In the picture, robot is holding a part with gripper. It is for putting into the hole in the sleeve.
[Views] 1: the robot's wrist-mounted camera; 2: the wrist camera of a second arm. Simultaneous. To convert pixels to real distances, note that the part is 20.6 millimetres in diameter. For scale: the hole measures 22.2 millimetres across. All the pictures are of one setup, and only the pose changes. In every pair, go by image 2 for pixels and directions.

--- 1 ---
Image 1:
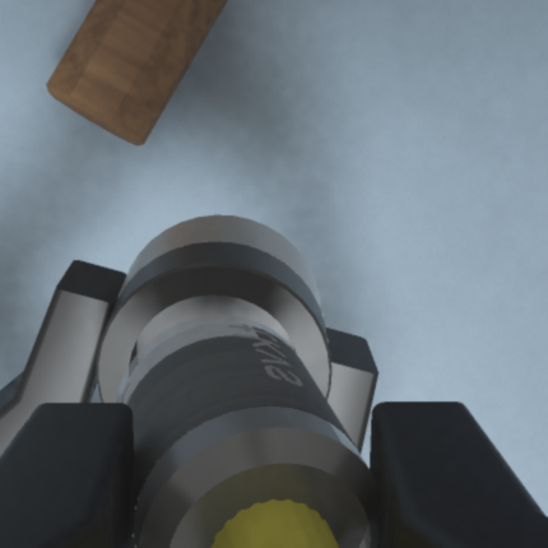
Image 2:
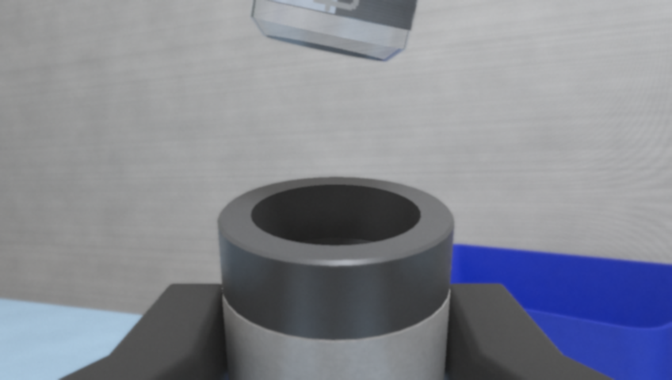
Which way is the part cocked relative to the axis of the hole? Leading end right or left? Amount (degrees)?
12° left

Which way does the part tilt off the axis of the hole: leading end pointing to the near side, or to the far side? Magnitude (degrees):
3° to the near side

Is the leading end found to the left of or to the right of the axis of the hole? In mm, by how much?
1 mm left
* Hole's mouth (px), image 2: (335, 210)
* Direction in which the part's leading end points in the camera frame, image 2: [-0.20, 0.94, 0.27]

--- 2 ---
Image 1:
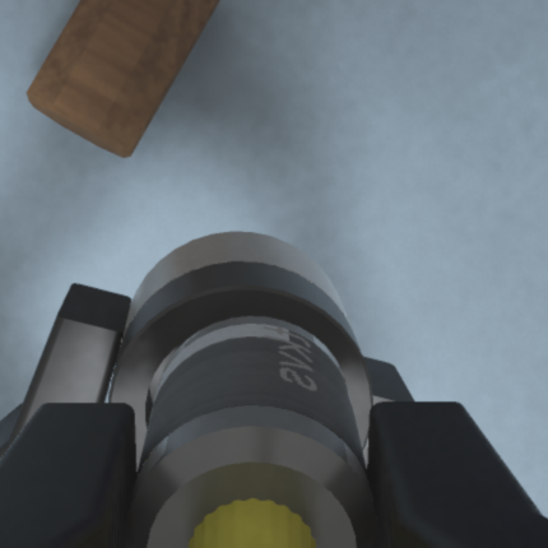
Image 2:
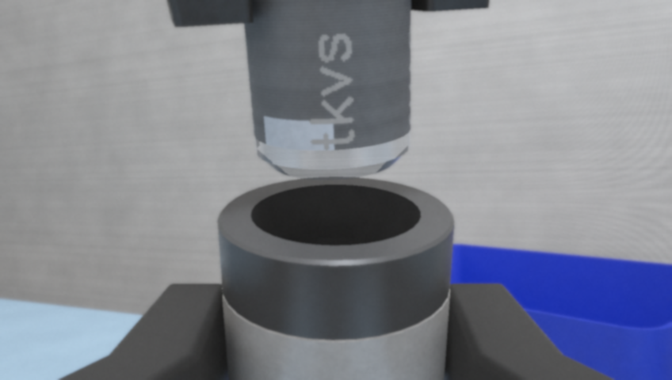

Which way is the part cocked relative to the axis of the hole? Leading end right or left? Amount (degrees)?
2° right

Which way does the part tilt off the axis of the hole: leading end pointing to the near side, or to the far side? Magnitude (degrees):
1° to the far side

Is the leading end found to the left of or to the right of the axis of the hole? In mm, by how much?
0 mm
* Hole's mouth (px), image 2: (335, 210)
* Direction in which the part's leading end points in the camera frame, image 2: [0.04, 0.94, 0.34]

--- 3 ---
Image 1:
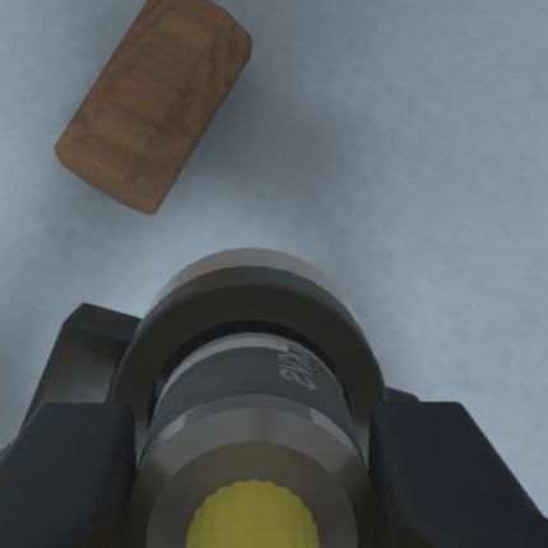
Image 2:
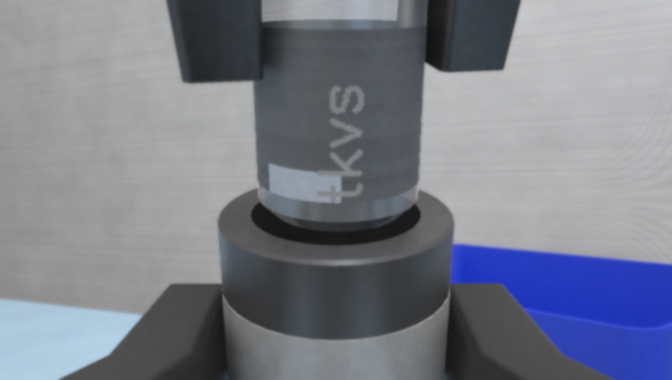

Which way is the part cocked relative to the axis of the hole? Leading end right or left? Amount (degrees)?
0°

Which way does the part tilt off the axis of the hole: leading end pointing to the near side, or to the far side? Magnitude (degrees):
0°

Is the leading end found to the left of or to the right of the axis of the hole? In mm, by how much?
0 mm
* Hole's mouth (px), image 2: (335, 210)
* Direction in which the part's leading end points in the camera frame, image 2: [0.00, 0.95, 0.32]
